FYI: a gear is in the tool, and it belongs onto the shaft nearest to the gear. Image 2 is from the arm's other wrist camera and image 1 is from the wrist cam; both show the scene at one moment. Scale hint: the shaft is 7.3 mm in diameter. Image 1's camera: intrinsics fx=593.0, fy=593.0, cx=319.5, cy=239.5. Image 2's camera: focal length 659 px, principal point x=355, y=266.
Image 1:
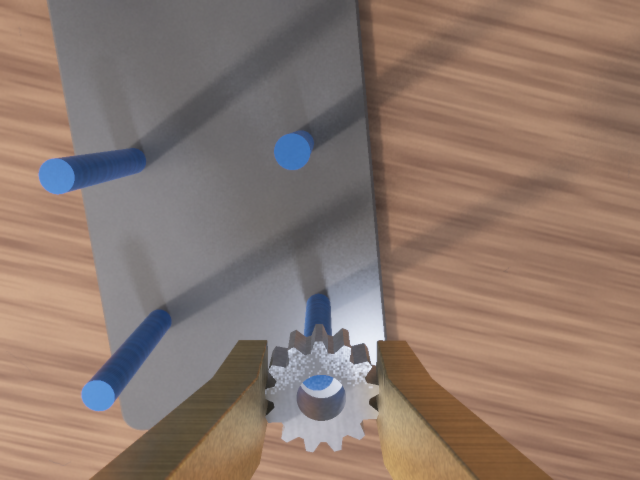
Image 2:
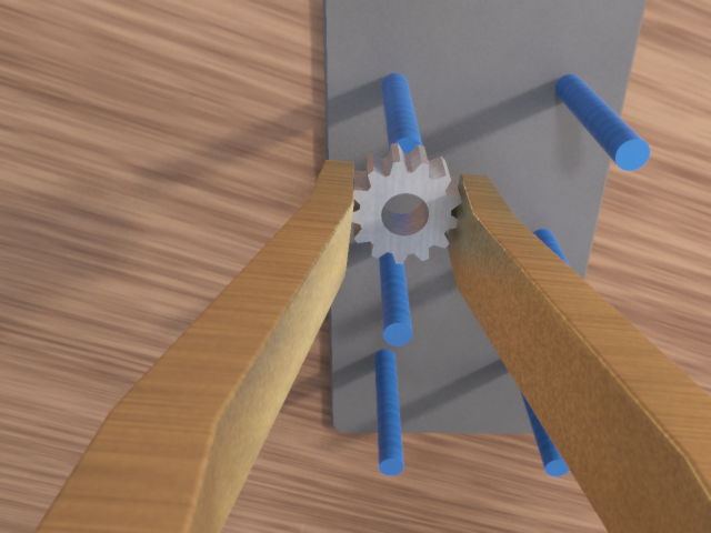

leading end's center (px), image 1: x=321, y=376
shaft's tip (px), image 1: x=317, y=375
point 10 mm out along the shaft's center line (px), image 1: x=316, y=395
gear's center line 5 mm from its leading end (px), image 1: x=321, y=387
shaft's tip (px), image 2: x=406, y=154
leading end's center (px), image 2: x=402, y=194
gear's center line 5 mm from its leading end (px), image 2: x=403, y=205
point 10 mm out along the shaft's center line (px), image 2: x=409, y=172
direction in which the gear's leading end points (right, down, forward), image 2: [0.00, -0.52, 0.85]
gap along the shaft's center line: 11 mm
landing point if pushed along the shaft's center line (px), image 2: x=399, y=172
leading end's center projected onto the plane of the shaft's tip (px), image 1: x=321, y=355

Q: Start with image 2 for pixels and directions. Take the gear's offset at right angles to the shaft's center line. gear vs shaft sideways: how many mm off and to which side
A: 2 mm, left

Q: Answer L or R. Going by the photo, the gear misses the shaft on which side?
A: L

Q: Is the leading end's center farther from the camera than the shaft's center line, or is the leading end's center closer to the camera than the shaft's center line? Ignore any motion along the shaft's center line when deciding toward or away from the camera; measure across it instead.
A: farther

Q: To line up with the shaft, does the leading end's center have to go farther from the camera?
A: no

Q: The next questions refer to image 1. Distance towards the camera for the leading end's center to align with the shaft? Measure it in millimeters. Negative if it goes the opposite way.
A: -4

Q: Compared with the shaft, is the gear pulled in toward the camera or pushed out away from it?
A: Pulled in
